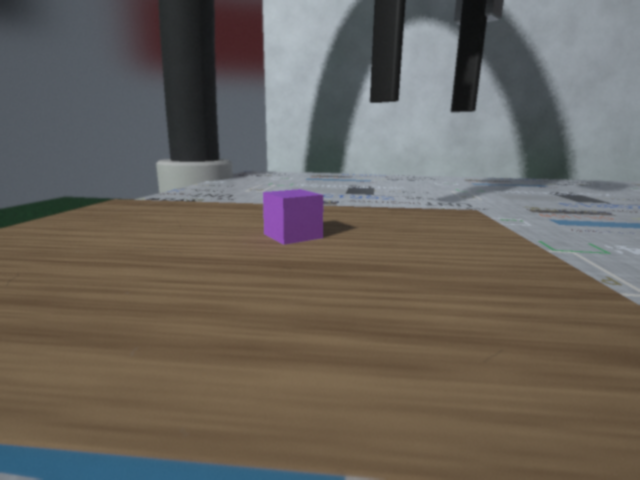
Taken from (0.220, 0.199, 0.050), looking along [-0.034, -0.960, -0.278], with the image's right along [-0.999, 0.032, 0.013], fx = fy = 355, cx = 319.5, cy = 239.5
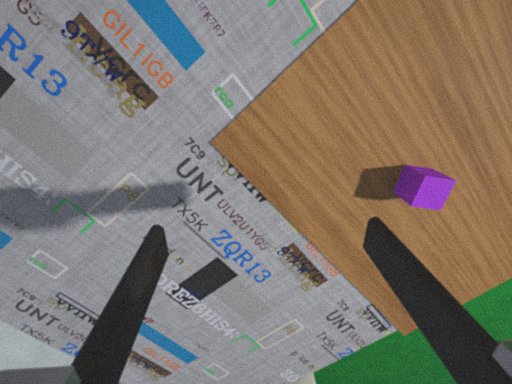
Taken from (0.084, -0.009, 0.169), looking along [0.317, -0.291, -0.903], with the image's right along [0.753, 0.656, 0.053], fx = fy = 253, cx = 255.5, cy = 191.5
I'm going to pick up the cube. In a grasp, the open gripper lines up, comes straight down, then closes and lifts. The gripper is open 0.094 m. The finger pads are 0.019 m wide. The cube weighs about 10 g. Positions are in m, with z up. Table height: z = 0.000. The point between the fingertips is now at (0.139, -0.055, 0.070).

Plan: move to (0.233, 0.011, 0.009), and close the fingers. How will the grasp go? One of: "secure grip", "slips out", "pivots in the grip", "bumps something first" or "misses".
secure grip

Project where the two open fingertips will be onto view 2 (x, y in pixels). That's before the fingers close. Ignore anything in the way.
(351, 199) and (475, 195)

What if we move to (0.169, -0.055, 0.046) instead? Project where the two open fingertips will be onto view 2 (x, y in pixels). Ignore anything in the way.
(221, 243) and (377, 236)

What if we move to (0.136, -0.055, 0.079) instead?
(155, 249) and (369, 241)

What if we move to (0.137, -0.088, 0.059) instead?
(136, 265) and (308, 257)

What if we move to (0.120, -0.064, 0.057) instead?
(131, 218) and (317, 211)

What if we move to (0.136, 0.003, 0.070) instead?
(242, 144) and (470, 139)

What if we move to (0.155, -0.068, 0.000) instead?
(201, 207) and (324, 203)
